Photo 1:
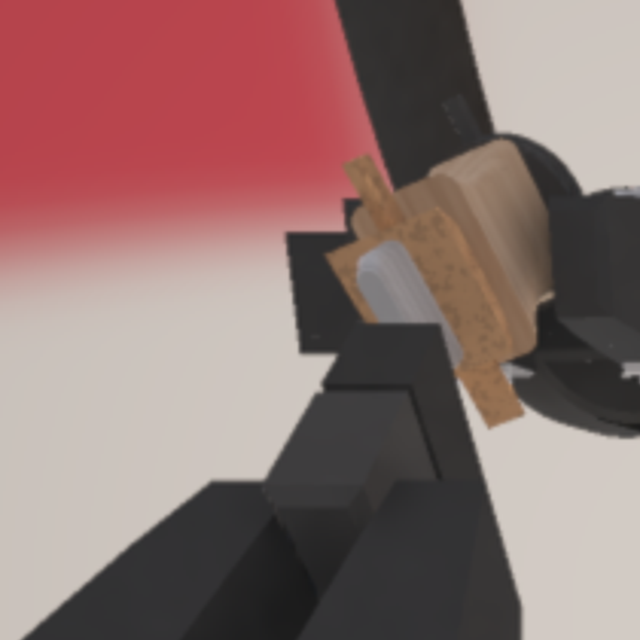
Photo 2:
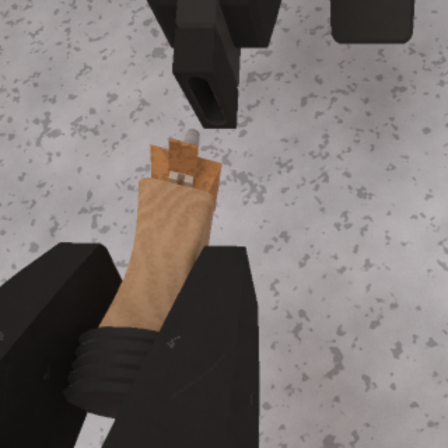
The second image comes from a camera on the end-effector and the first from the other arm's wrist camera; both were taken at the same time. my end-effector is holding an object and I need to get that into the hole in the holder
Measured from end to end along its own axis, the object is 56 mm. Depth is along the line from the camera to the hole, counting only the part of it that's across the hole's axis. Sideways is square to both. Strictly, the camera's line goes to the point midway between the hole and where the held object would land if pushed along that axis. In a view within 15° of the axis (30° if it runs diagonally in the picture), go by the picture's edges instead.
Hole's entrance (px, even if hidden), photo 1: [425, 409]
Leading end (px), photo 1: [396, 328]
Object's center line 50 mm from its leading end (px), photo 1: [510, 225]
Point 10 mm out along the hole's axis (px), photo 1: [451, 352]
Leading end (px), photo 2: [192, 148]
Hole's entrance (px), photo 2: [207, 103]
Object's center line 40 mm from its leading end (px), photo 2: [154, 318]
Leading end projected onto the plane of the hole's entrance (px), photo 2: [194, 114]
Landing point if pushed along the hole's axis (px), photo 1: [372, 373]

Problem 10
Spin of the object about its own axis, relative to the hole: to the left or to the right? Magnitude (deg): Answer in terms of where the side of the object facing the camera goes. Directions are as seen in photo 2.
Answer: Right, 20°

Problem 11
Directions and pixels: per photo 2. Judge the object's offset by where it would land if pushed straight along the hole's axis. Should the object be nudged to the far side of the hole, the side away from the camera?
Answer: No

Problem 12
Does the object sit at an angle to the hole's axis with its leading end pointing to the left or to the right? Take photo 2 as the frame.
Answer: Right

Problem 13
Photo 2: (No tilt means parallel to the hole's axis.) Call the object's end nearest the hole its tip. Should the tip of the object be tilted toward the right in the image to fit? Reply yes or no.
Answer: no

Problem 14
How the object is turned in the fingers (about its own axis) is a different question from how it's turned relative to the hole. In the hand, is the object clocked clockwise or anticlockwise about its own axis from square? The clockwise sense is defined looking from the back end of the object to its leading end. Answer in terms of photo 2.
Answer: Clockwise

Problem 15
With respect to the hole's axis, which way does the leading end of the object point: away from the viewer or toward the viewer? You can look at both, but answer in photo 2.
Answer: Away

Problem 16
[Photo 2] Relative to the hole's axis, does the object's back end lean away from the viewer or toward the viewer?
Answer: Toward

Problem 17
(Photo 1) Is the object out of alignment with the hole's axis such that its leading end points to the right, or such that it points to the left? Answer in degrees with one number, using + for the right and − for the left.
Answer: -7

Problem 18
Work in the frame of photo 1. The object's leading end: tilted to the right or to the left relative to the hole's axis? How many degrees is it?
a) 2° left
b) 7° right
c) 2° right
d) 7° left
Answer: d
